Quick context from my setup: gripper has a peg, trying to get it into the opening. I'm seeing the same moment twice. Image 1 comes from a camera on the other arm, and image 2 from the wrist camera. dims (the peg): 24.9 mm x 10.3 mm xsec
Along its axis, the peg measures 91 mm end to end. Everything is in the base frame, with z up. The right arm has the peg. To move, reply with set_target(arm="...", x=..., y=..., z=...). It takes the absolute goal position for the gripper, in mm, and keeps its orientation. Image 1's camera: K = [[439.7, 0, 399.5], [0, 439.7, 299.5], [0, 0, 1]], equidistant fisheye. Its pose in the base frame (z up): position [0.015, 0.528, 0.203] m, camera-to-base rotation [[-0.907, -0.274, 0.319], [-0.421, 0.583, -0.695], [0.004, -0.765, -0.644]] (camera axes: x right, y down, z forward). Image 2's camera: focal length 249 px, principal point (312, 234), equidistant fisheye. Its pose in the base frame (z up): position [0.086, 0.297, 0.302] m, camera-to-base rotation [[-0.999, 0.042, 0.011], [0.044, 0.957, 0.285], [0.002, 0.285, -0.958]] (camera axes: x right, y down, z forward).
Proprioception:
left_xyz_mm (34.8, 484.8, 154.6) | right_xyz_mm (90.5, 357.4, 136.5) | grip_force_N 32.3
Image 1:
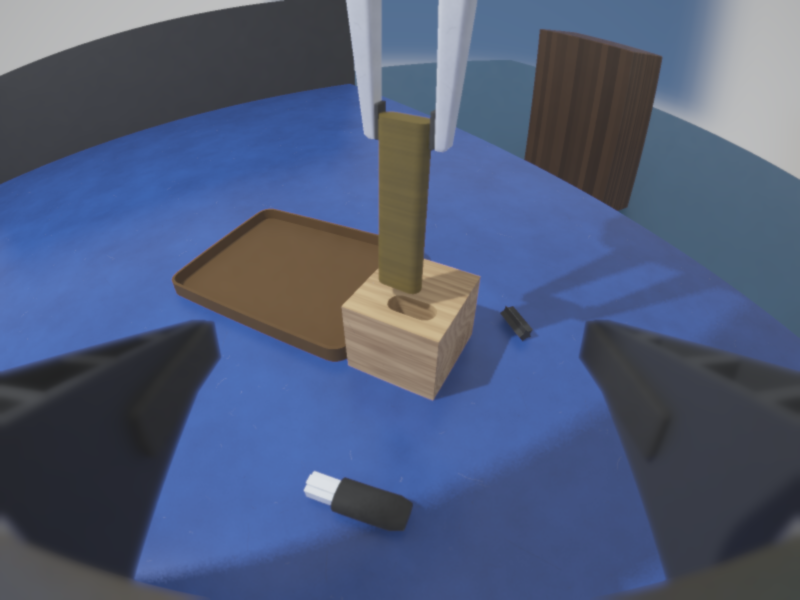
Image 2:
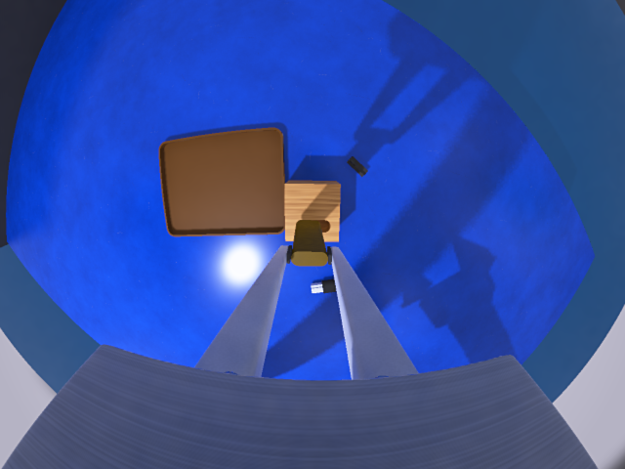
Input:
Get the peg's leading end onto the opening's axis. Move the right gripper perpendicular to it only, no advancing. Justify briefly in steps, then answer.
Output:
Now at (90.5, 357.4, 136.5)
Move by (-9.1, 4.4, 0.0)
x: 90.5 - 9.1 = 81.4
y: 357.4 + 4.4 = 361.8
z: 136.5 + 0.0 = 136.5
Answer: set_target(arm="right", x=81.4, y=361.8, z=136.5)
